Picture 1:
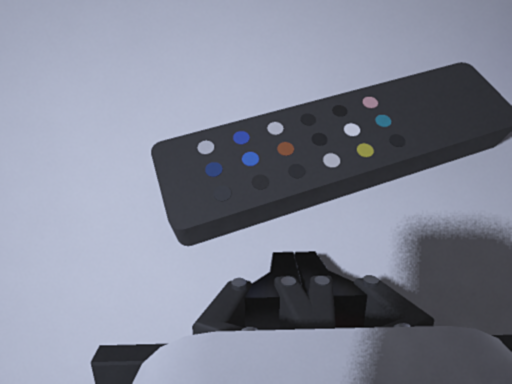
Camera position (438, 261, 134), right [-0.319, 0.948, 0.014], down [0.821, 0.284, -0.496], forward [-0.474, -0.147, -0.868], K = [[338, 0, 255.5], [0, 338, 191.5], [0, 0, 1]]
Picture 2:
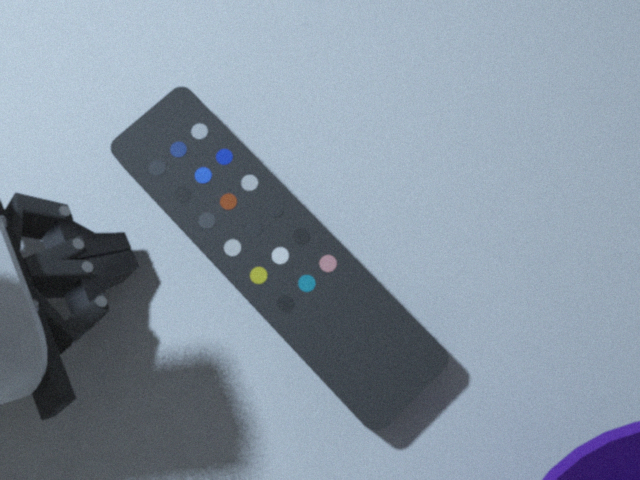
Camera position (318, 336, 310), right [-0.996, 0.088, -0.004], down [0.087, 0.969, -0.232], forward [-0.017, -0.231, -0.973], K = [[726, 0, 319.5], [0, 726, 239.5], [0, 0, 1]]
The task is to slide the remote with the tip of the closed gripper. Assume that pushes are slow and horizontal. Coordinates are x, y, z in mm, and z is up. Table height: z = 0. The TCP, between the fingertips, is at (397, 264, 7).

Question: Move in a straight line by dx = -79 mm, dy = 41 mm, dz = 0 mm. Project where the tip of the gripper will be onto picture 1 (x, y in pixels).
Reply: (421, 144)

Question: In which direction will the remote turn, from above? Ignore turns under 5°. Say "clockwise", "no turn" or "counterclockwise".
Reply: counterclockwise

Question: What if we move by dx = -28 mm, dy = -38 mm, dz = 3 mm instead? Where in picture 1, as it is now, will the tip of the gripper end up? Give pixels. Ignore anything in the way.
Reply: (226, 181)

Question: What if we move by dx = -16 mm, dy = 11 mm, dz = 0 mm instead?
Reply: (331, 244)
